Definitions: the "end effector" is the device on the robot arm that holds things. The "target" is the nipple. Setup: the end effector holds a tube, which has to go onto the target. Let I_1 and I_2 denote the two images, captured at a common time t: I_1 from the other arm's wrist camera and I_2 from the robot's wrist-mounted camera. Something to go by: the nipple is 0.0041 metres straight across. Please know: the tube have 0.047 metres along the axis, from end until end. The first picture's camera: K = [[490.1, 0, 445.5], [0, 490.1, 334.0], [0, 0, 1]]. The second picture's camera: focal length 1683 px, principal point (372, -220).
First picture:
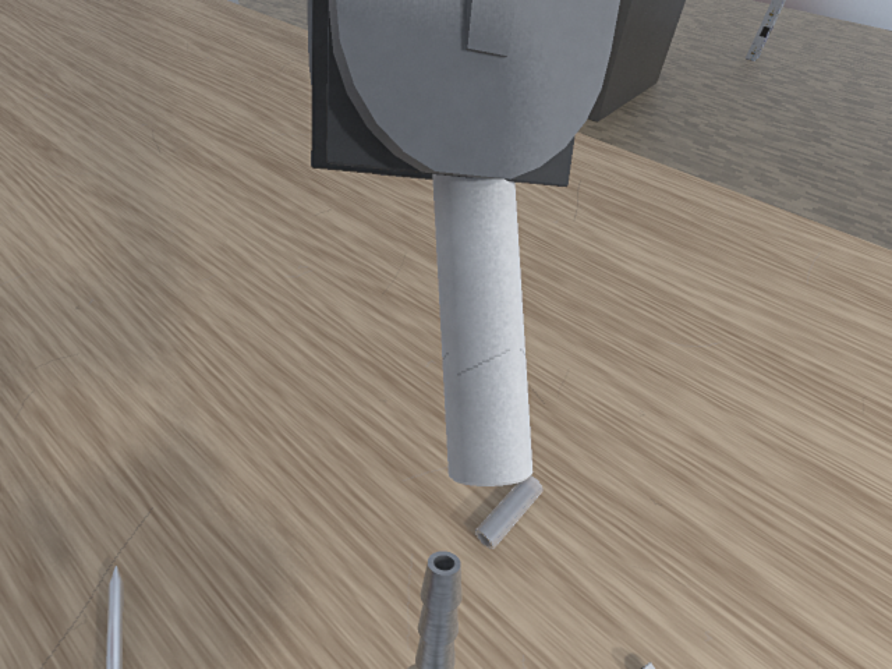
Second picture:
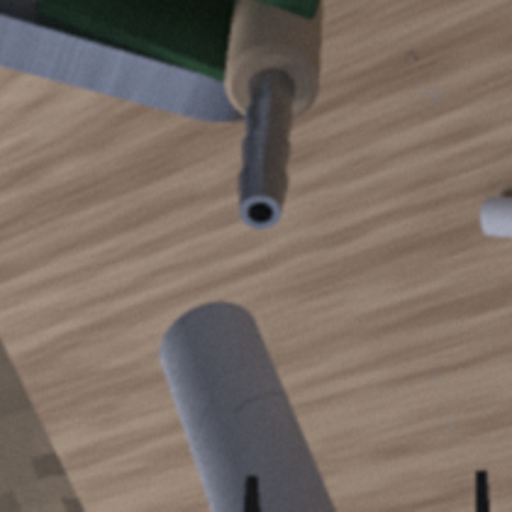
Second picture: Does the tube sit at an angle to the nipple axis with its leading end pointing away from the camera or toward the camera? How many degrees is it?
away, 4°
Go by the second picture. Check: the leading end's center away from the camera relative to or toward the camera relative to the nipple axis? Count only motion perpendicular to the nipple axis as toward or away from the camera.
away
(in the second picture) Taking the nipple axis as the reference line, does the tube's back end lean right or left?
right
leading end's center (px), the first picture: (490, 476)
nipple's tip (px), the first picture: (444, 562)
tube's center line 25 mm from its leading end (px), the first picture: (473, 187)
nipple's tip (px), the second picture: (260, 212)
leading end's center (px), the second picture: (207, 340)
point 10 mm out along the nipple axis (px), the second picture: (251, 305)
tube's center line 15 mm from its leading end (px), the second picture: (268, 497)
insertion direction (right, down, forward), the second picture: [0.00, -0.43, 0.90]
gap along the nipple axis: 11 mm
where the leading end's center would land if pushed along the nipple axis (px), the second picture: (220, 235)
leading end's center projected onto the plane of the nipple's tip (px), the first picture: (478, 582)
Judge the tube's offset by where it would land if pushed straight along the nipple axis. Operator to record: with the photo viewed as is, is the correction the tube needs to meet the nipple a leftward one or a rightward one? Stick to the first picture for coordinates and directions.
Leftward
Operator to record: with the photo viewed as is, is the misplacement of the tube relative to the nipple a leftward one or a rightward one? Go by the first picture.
Rightward
